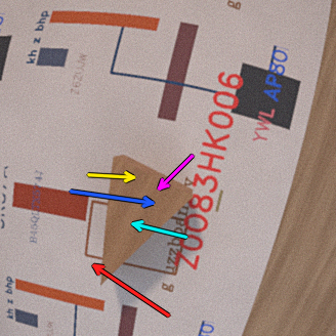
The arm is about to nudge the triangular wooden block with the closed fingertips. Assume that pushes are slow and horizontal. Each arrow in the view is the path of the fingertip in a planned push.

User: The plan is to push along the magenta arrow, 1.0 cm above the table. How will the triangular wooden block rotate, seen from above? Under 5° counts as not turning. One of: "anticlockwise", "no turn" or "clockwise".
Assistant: no turn
